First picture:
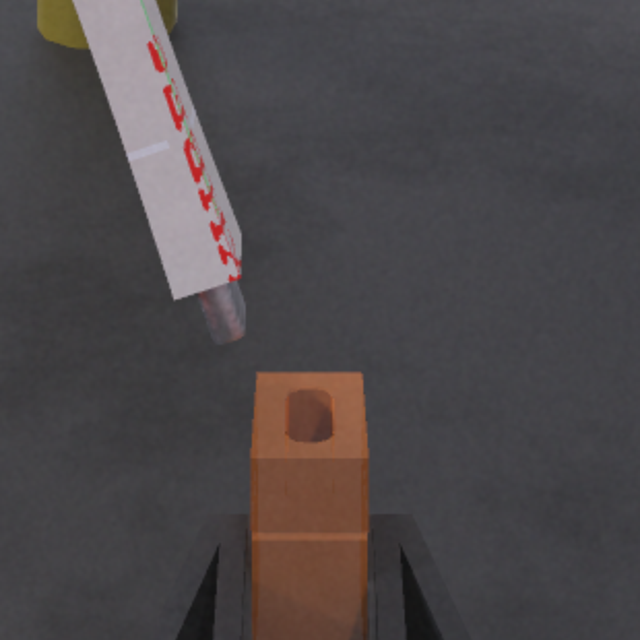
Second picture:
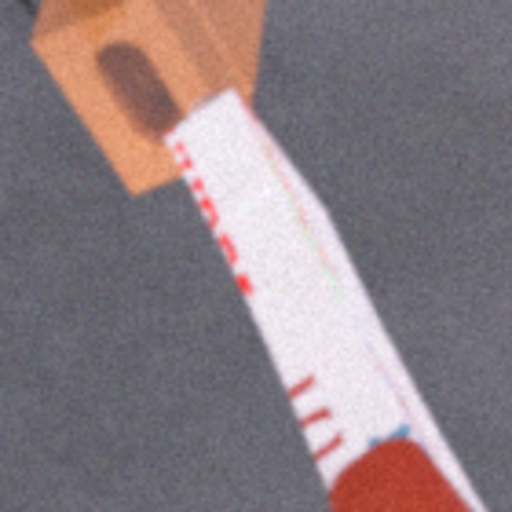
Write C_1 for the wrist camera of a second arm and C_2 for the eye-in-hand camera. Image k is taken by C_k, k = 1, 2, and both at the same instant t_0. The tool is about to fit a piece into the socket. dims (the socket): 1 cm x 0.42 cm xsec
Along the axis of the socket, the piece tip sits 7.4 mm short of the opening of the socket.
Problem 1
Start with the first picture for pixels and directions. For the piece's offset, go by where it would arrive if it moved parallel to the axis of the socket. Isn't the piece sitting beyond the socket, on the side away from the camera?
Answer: Yes
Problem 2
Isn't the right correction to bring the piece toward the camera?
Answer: Yes
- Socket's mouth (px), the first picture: [309, 413]
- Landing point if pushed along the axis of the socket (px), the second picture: [234, 81]
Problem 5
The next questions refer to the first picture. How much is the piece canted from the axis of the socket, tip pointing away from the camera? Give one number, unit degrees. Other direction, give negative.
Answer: -5
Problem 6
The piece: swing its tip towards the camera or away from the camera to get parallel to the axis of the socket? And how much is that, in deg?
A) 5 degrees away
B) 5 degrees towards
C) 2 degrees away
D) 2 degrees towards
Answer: A
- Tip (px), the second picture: [226, 136]
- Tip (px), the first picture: [230, 325]
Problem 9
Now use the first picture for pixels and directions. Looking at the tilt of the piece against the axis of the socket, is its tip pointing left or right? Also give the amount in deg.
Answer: Right, 18 degrees
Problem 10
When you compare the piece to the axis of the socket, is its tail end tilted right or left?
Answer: Left
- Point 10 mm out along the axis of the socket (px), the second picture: [125, 170]
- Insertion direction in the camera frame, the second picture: [-0.07, -0.45, 0.89]
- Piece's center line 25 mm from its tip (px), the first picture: [138, 63]
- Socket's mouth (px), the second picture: [140, 96]
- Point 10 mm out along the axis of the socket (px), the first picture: [309, 308]
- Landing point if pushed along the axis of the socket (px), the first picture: [231, 402]
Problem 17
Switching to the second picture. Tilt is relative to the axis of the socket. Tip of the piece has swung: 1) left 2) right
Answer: 1
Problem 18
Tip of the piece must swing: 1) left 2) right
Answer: 2
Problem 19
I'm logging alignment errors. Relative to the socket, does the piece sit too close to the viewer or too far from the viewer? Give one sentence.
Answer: It sits too close to the viewer.
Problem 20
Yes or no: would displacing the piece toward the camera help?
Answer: No
